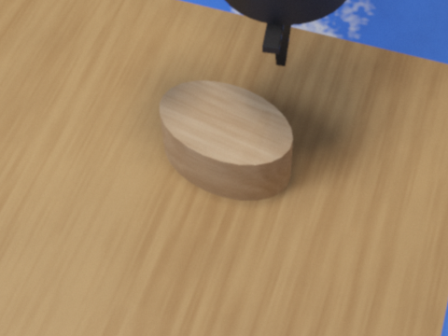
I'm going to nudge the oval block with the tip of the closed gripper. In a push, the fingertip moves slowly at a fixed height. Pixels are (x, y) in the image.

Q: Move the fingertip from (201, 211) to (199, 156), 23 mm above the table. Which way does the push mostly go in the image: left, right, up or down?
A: up

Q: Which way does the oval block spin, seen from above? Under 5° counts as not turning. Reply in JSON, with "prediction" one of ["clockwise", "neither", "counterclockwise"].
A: {"prediction": "clockwise"}
